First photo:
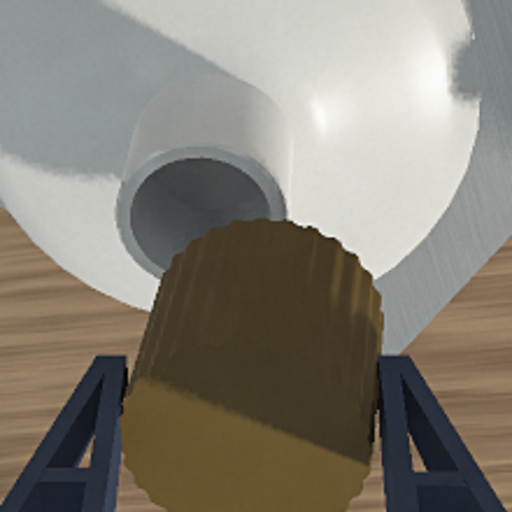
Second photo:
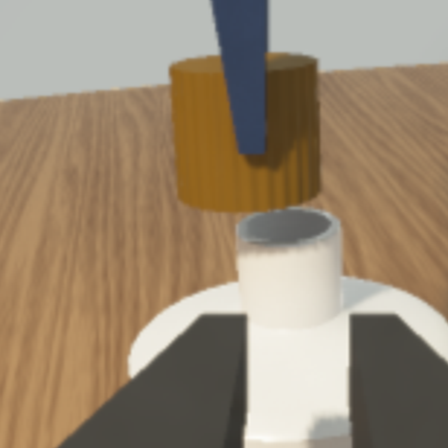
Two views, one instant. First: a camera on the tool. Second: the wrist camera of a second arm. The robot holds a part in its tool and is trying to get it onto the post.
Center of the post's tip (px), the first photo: [200, 220]
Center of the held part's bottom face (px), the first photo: [268, 316]
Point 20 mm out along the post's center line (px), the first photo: [184, 319]
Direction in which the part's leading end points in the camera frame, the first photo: [0.21, -0.62, 0.76]
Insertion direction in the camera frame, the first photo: [0.15, -0.63, 0.76]
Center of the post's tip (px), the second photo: [287, 224]
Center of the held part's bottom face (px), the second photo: [249, 191]
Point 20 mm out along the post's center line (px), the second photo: [282, 124]
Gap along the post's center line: 10 mm
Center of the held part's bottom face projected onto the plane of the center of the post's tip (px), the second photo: [252, 243]
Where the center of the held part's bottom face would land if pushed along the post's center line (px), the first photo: [272, 268]
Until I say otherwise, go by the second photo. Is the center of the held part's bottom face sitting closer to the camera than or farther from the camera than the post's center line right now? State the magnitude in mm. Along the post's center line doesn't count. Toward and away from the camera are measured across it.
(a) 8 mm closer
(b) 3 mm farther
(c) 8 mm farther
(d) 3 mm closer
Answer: a
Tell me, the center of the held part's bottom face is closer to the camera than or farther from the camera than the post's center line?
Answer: Closer
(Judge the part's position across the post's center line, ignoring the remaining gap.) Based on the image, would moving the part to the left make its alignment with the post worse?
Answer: Yes
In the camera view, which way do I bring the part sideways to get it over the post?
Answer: To the right
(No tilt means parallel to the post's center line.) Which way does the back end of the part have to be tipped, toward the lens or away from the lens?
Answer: Toward the lens
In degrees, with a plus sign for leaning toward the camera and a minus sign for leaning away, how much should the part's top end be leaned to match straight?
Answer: +3°
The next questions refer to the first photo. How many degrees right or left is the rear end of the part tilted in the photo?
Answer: 4° left.
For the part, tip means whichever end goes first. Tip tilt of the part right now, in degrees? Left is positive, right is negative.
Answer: -4°
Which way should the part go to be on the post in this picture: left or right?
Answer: left
